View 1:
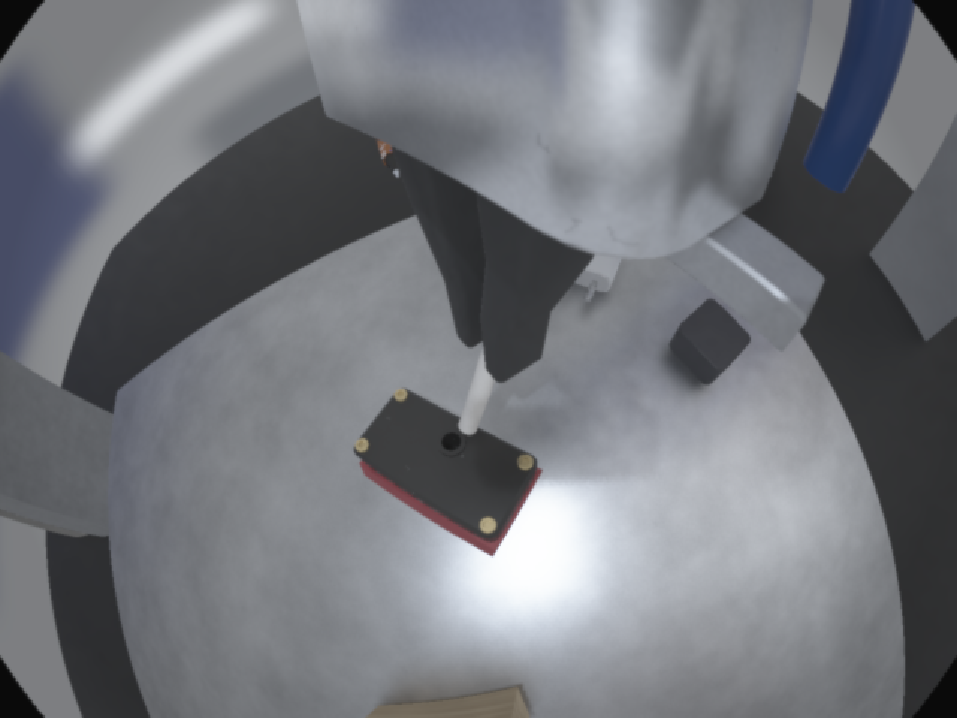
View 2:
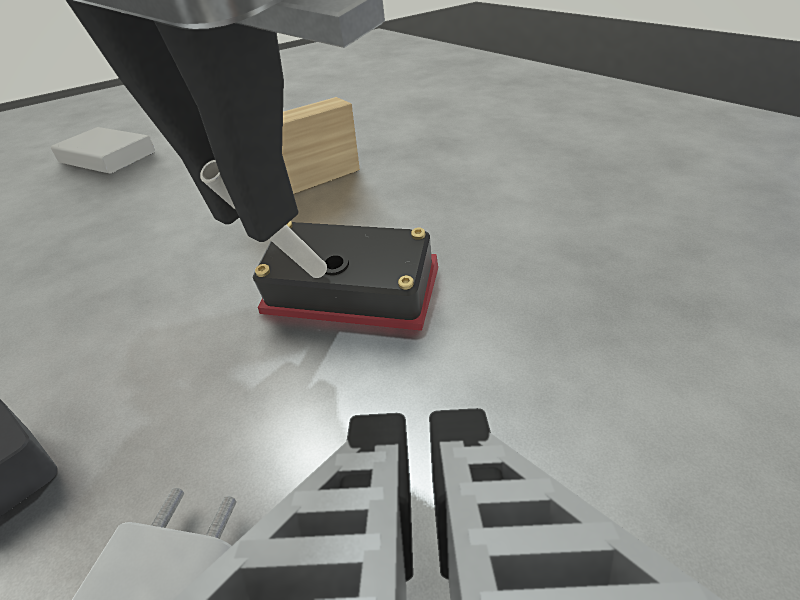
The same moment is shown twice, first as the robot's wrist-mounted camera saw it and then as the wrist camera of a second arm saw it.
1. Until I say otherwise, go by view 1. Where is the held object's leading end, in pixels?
[467, 426]

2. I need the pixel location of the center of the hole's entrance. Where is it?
[451, 441]

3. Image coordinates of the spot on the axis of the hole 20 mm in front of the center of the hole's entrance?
[443, 423]

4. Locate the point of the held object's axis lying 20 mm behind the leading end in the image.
[477, 398]

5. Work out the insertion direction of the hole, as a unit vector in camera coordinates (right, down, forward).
[0.08, 0.58, 0.81]

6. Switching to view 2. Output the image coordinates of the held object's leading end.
[318, 269]

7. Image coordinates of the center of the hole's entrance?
[334, 262]

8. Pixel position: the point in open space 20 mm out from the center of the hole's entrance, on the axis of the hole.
[324, 230]

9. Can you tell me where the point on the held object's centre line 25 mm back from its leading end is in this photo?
[290, 243]

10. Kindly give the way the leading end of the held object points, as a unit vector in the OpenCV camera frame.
[0.30, 0.36, 0.88]

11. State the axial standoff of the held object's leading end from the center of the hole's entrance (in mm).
4.1

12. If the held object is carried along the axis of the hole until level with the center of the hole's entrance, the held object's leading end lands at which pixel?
[320, 275]

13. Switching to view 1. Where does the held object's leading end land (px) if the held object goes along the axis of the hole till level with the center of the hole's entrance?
[468, 430]

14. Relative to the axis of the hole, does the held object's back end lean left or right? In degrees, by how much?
20° right

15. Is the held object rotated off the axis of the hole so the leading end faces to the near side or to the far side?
near side

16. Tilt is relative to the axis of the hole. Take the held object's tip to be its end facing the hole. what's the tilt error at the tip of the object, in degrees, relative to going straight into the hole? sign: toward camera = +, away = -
+6°

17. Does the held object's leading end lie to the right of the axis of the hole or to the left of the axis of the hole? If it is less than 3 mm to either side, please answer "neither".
right

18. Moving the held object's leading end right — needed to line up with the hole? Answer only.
no

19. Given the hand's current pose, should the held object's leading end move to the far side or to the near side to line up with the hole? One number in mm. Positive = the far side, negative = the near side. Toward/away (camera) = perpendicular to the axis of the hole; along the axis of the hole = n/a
-2.8

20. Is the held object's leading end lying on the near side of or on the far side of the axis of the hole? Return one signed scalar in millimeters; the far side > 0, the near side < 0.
2.8
